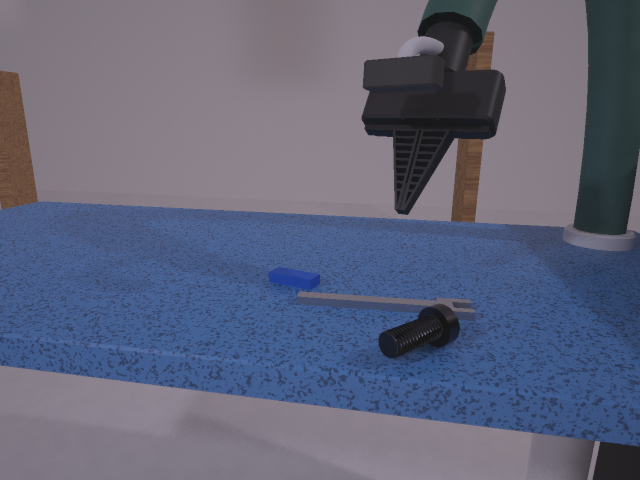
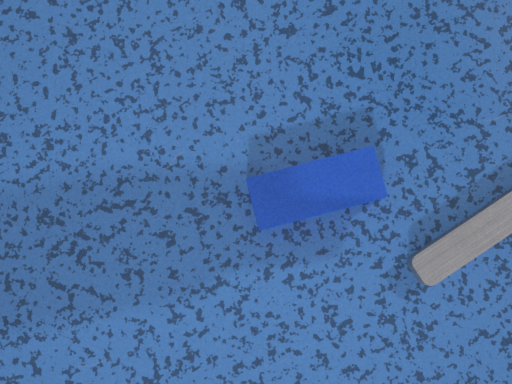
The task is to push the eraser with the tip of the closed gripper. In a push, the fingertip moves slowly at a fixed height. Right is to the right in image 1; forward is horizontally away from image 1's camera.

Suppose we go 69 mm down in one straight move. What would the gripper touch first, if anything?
Nothing
